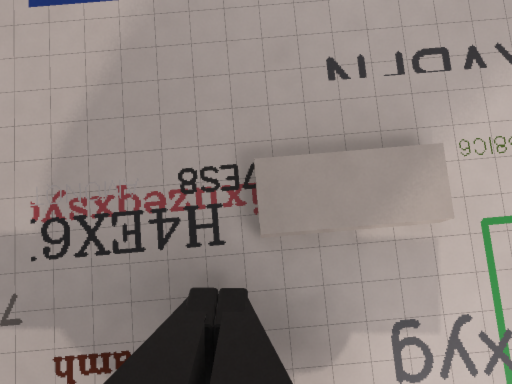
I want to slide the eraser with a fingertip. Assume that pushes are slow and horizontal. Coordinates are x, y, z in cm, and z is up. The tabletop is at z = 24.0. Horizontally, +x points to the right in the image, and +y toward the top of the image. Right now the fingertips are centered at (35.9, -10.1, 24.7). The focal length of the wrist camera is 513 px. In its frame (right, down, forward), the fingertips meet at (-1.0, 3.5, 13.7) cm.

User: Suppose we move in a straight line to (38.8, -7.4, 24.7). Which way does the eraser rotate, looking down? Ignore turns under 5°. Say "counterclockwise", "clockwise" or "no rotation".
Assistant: clockwise

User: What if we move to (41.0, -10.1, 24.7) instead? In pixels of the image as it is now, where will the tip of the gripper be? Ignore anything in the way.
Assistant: (407, 321)
